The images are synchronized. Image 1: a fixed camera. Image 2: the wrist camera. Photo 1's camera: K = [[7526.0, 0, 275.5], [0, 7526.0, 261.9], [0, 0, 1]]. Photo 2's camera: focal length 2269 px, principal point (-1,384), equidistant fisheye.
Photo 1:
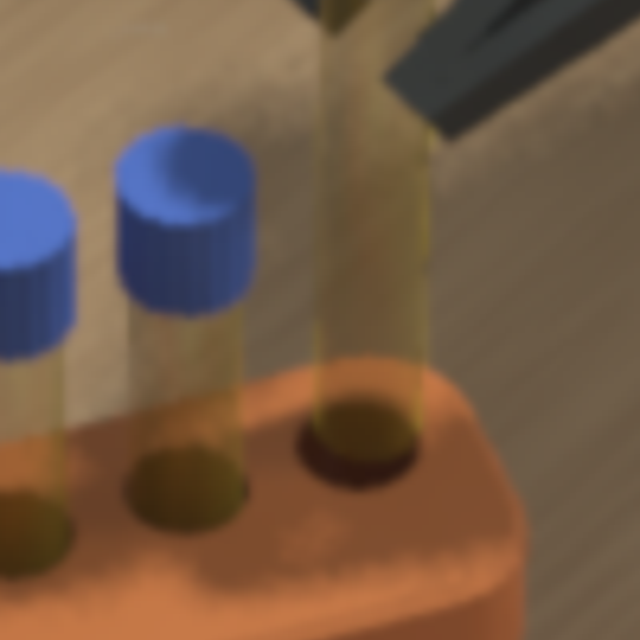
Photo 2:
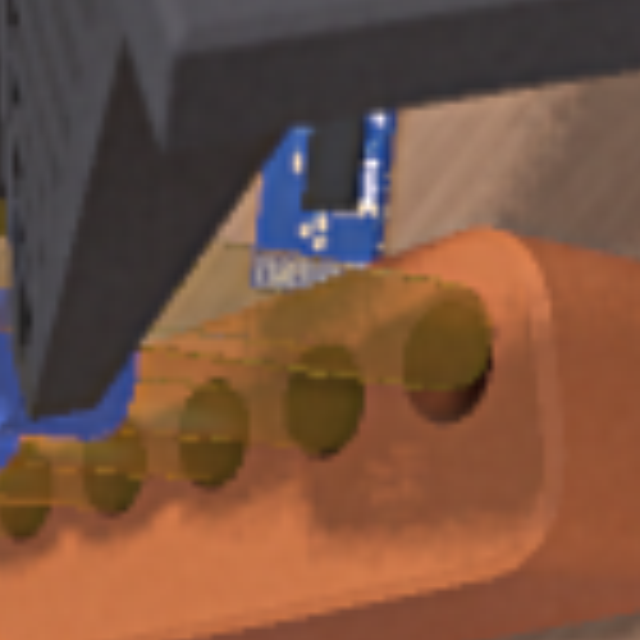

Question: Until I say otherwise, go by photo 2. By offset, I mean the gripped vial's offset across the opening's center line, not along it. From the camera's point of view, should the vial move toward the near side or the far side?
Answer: Toward the far side.

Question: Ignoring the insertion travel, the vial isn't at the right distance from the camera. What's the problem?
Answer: It's too close to the camera.

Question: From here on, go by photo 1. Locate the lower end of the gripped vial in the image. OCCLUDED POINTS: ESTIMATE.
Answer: (368,426)

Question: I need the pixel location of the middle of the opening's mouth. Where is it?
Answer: (357,446)

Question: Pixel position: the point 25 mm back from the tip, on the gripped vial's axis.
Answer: (372,231)

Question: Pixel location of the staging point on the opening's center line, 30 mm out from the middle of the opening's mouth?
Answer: (362,210)

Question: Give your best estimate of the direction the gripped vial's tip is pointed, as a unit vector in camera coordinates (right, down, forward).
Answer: [-0.01, 0.71, 0.70]

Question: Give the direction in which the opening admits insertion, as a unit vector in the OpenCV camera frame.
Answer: [-0.01, 0.71, 0.70]

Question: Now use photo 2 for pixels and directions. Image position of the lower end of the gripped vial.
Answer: (457,337)

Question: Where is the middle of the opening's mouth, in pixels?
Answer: (446,362)

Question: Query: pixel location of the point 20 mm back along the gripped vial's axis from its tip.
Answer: (298,312)

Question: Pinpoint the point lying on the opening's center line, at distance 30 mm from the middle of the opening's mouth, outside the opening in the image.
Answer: (199,326)

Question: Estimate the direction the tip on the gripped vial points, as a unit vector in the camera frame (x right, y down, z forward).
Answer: [0.82, 0.10, 0.57]

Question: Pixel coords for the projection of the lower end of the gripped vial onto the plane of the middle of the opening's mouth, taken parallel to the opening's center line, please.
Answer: (458,338)

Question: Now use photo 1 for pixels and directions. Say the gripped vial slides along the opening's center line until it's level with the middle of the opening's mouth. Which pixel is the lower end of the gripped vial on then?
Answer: (368,427)

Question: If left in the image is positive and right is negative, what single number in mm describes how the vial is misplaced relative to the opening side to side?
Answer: -1 mm
